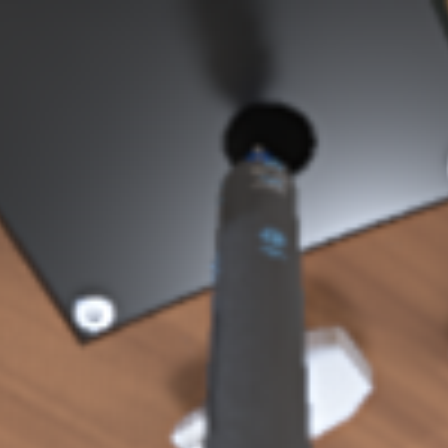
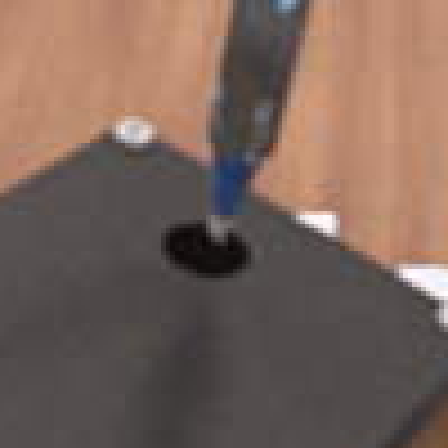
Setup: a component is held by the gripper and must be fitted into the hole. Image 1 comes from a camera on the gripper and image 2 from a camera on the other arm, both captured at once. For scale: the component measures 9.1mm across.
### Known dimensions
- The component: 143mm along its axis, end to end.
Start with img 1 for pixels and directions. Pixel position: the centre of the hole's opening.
(269, 142)
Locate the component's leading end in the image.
(258, 152)
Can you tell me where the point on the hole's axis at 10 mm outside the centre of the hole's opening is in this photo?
(270, 168)
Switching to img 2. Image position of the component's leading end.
(217, 237)
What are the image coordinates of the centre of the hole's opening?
(205, 249)
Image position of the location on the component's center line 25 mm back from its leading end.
(256, 73)
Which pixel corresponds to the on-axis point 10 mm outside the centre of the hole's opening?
(220, 188)
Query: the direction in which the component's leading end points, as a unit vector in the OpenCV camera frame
[-0.13, 0.81, 0.58]
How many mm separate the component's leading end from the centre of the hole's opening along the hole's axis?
3 mm
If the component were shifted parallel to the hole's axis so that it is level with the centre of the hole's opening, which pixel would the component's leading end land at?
(213, 255)
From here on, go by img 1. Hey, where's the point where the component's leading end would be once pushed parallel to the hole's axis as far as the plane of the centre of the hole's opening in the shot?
(258, 144)
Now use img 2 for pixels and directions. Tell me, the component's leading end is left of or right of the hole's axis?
right
